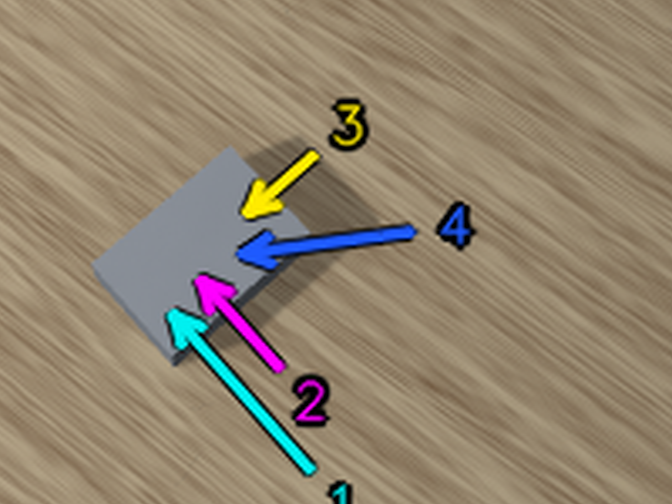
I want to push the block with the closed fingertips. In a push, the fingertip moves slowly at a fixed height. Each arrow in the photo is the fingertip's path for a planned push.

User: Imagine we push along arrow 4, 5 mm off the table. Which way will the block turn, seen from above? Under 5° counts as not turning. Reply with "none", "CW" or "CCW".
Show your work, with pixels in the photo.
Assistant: The push goes from (409, 231) to (243, 253).
In the photo, it goes mostly left.
The center of mass is at (202, 256).
The push's line passes through the center of mass.
Pushing left, through the center of mass, slides it with almost no turn.
Answer: none
